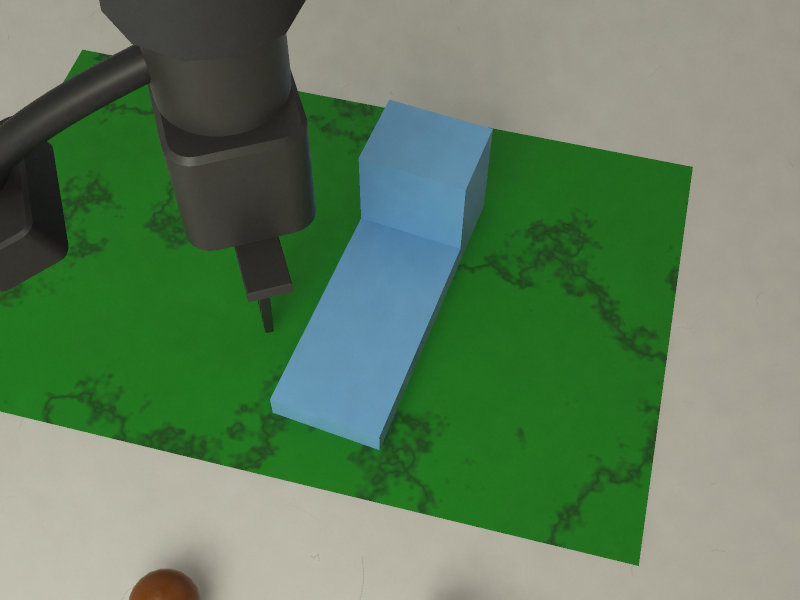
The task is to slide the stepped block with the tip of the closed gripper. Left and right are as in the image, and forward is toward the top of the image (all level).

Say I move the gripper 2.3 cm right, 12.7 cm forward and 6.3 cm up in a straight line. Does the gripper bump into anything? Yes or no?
No
